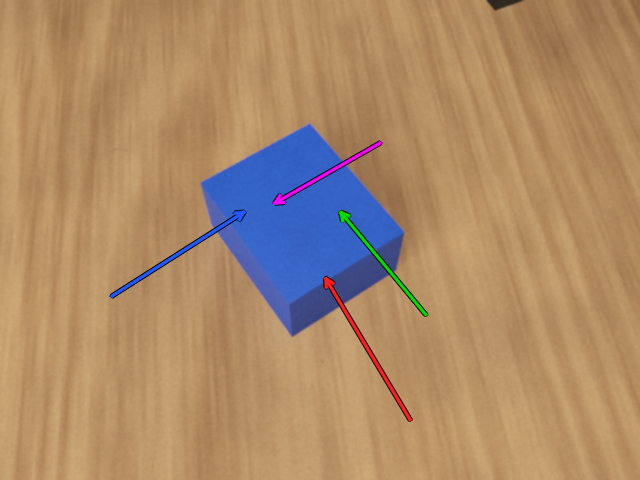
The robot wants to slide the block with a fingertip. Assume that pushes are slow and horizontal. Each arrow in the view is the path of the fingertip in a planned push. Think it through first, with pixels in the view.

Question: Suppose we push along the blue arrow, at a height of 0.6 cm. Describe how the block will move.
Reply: Center of mass: [301, 227]
Path: [111, 296] to [243, 212]
Looking along the push, its line passes 2.0 cm left of the center of mass.
Pushing on the left turns it clockwise.
Answer: It slides, and turns clockwise by about 20° (seen from above).
